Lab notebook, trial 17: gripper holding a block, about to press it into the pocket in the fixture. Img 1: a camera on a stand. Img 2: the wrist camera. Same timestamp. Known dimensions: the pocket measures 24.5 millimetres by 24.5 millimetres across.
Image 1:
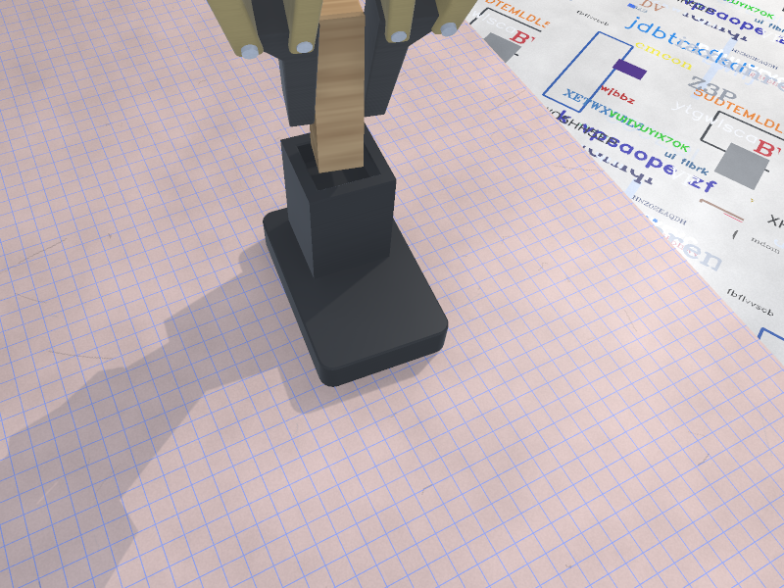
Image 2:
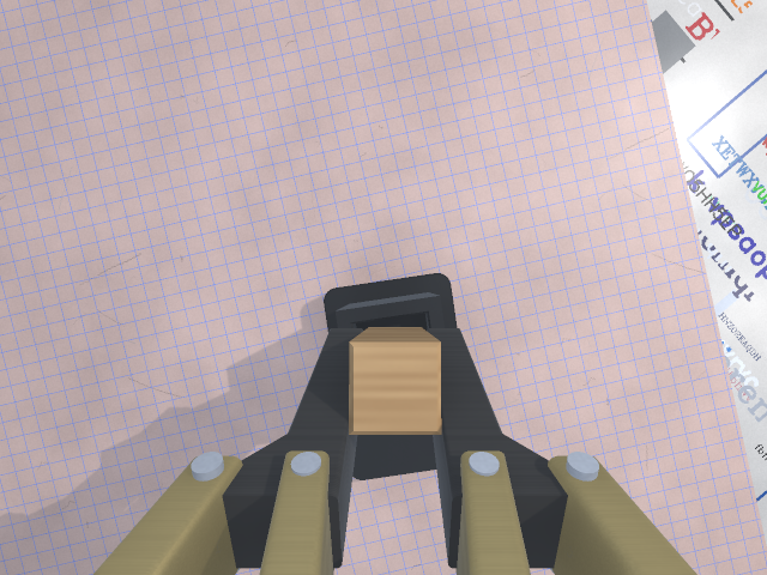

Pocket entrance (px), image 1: [337, 159]
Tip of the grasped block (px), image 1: [336, 156]
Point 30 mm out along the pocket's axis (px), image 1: [336, 96]
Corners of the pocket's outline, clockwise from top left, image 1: [296, 145], [355, 130], [379, 173], [317, 189]
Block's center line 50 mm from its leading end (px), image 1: [333, 39]
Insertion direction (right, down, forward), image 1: [-0.06, 0.56, 0.83]
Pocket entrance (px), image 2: [395, 355]
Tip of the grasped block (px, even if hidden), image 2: [395, 353]
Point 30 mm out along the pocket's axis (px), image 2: [395, 374]
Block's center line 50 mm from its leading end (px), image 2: [395, 377]
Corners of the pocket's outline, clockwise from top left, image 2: [352, 324], [427, 313], [437, 386], [363, 397]
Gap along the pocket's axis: 0.6 mm
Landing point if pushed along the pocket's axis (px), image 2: [395, 352]
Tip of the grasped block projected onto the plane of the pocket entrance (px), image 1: [336, 157]
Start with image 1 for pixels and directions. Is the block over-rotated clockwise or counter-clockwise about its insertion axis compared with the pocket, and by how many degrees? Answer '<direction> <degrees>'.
clockwise 8
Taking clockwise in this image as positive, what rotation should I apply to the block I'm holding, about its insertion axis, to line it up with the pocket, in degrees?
-8°
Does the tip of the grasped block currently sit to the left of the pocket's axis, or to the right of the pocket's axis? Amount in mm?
Left, 0.3 mm
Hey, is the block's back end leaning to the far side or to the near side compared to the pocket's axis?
Far side
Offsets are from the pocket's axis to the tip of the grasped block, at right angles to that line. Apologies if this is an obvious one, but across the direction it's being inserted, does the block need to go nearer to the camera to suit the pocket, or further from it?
nearer
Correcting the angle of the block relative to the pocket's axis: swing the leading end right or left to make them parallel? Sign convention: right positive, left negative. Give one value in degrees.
-1
